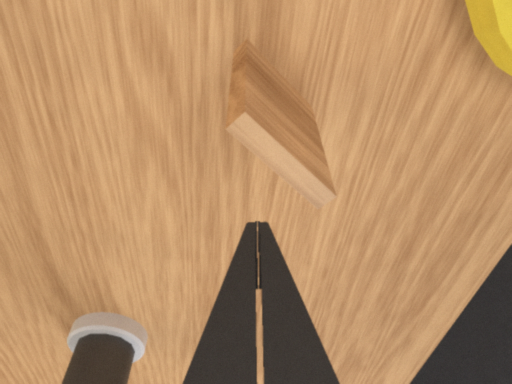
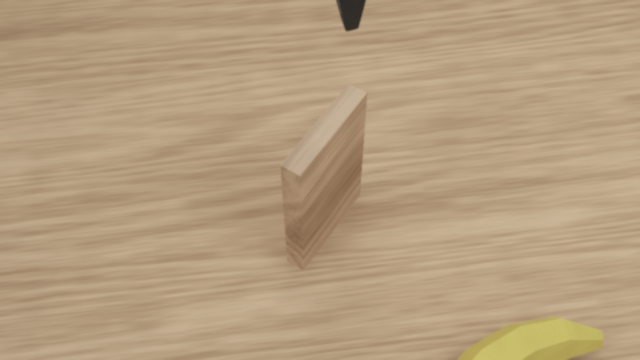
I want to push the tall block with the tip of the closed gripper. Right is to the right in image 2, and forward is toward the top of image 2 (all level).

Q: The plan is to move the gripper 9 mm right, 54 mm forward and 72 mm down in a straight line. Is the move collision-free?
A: Yes
